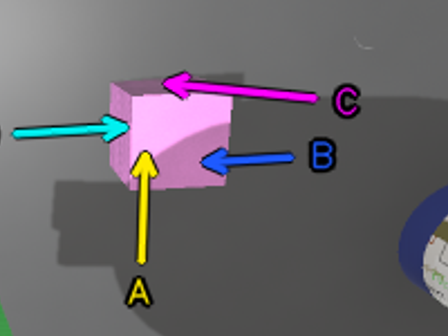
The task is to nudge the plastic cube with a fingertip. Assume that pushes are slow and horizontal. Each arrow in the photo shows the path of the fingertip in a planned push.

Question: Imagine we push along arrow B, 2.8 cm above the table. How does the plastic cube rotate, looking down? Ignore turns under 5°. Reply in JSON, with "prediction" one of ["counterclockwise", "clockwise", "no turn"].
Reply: {"prediction": "clockwise"}
